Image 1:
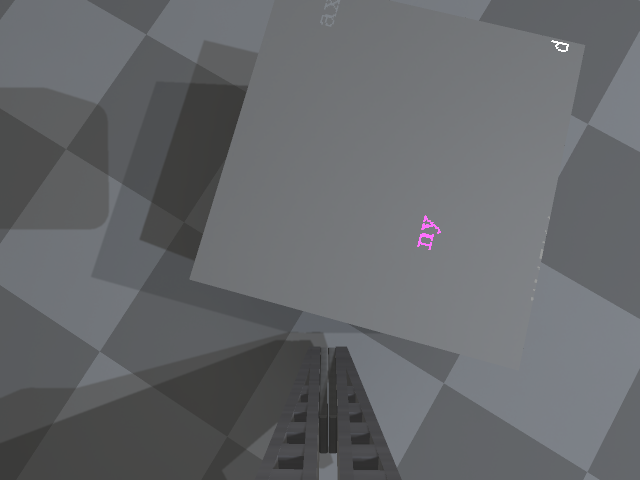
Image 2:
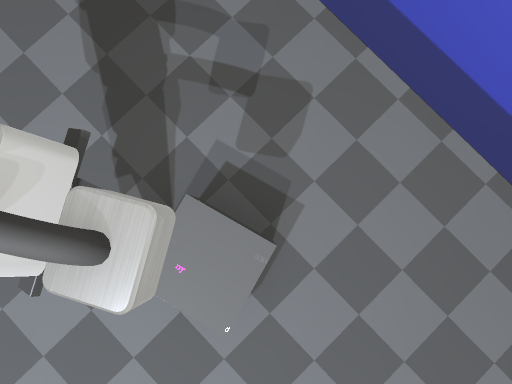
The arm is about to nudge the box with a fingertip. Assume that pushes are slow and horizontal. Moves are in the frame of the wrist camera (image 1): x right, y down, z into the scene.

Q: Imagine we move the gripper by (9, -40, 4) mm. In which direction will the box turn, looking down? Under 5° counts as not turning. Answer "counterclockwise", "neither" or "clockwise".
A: neither

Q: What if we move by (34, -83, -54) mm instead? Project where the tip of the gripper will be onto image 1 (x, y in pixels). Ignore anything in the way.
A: (510, 23)
